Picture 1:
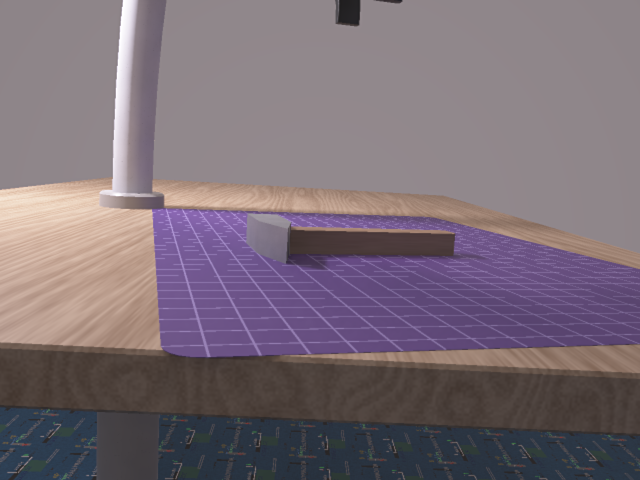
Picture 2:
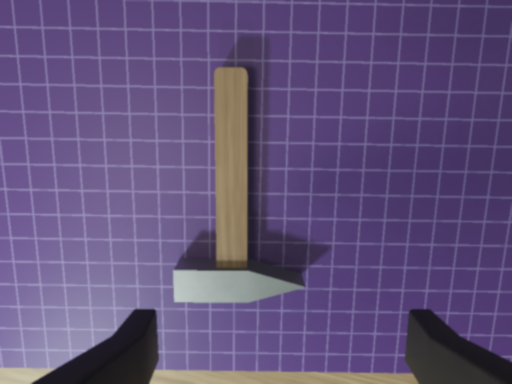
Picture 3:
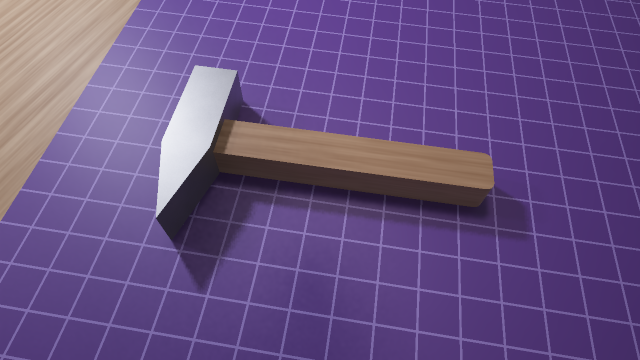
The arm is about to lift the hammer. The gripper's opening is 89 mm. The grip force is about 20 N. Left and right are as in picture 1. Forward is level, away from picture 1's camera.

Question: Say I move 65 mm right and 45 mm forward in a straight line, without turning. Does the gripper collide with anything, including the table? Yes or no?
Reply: No
